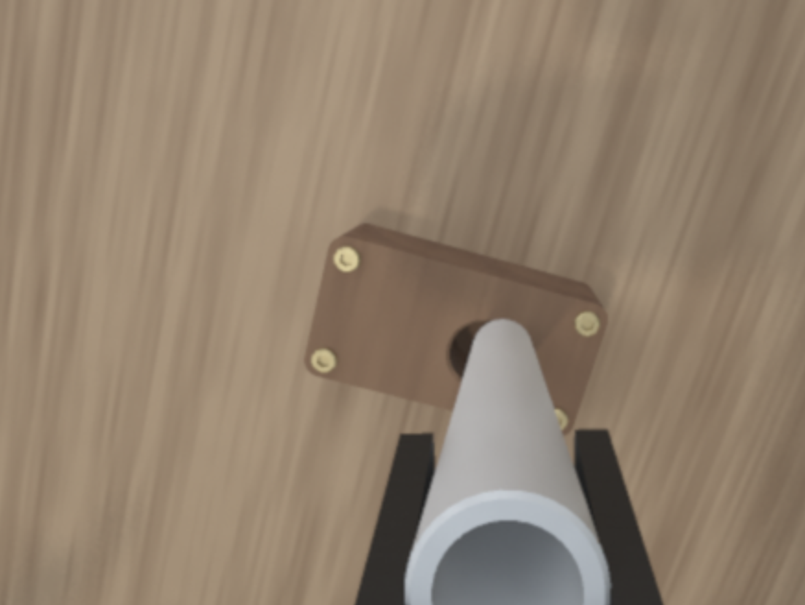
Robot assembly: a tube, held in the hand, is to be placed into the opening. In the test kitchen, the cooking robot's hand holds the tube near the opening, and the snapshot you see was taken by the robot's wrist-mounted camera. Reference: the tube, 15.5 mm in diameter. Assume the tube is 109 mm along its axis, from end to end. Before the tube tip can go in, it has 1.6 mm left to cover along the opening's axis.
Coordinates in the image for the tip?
(502, 348)
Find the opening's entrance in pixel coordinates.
(483, 355)
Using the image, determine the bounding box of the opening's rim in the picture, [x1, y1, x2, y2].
[449, 323, 517, 387]
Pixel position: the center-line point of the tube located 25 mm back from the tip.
(502, 368)
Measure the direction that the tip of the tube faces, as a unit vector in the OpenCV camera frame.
[0.00, -0.03, 1.00]
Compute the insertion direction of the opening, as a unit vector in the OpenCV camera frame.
[-0.01, -0.22, 0.98]
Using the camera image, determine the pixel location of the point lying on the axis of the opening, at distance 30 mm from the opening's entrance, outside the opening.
(480, 405)
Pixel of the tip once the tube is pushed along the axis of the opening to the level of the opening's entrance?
(502, 346)
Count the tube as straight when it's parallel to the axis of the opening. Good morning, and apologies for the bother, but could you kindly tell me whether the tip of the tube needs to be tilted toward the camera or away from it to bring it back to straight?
Toward
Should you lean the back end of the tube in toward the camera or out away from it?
away
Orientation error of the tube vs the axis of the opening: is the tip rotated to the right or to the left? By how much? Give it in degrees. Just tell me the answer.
1° right
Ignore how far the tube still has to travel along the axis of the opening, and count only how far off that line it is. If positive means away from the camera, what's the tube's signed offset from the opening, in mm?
-2.6 mm
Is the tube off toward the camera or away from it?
toward
